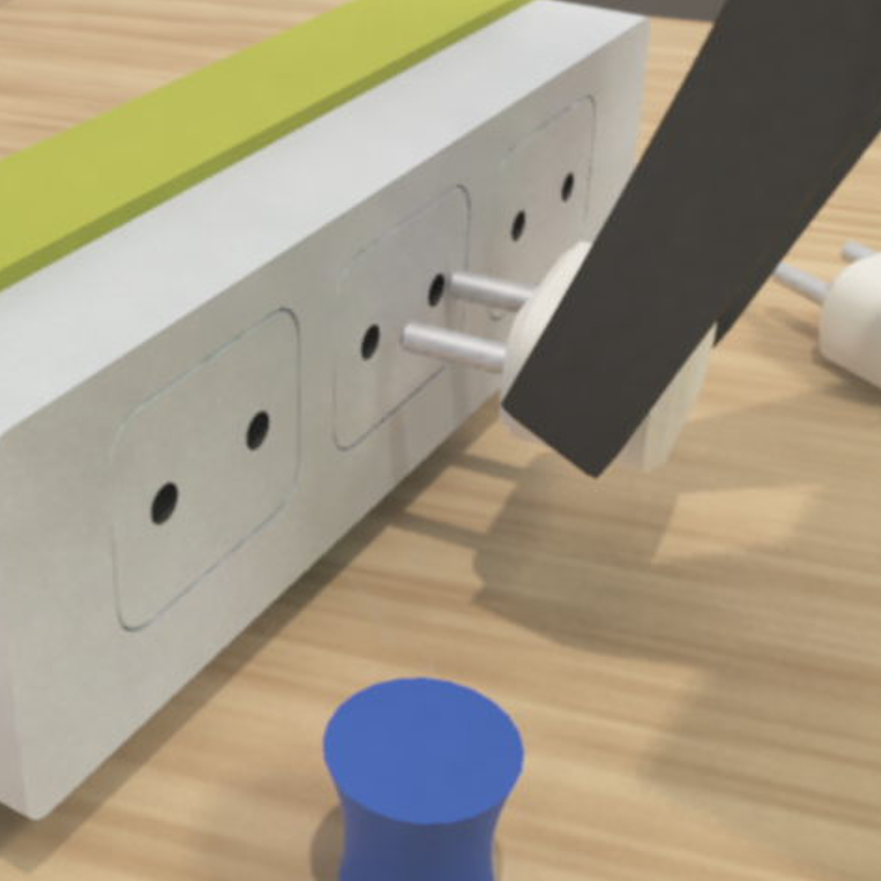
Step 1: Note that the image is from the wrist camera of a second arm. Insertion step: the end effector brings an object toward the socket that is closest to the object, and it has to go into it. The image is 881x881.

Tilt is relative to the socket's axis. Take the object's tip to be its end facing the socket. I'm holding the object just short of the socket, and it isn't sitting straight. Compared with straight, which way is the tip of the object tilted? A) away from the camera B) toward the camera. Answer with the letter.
B

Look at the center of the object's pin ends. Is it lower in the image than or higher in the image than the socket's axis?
Higher

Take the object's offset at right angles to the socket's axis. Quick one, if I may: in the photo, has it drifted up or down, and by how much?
Up, 2 mm

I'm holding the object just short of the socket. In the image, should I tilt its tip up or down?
Up

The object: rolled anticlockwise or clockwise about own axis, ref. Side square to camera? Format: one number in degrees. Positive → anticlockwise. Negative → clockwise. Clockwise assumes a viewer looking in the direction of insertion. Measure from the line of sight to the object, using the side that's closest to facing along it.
28.3

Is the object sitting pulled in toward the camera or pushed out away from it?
Pushed out away from the camera, 4 mm.

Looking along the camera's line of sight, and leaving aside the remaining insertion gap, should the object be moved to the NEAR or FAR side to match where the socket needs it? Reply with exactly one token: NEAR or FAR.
NEAR
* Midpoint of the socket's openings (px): [404, 315]
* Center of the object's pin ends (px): [429, 308]
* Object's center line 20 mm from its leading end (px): [560, 339]
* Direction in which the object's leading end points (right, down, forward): [-0.91, -0.22, 0.35]
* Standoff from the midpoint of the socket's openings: 2 mm
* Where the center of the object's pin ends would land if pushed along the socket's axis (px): [418, 305]
